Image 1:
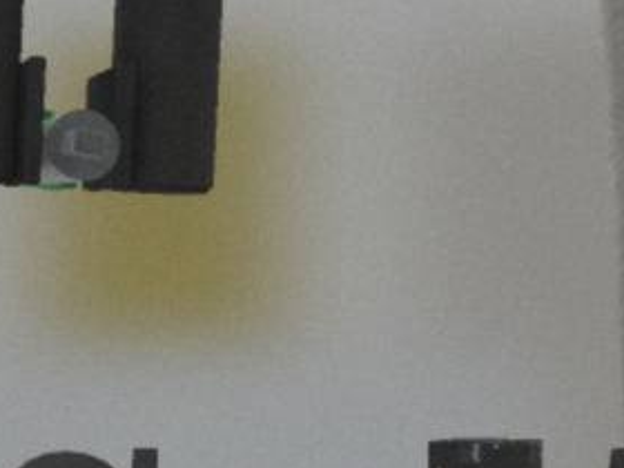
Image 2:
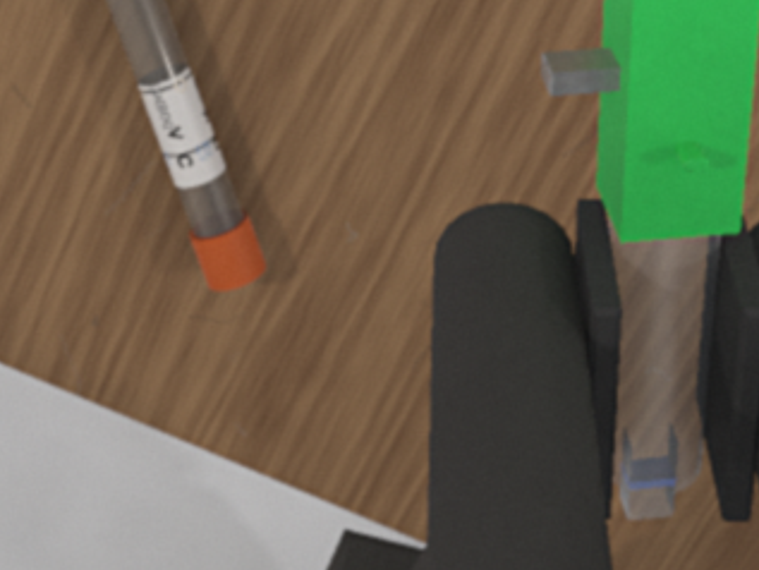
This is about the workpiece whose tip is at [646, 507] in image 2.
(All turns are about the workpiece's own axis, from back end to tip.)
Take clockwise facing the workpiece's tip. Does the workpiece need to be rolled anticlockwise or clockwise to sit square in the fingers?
Anticlockwise
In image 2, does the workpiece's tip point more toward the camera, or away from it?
Away
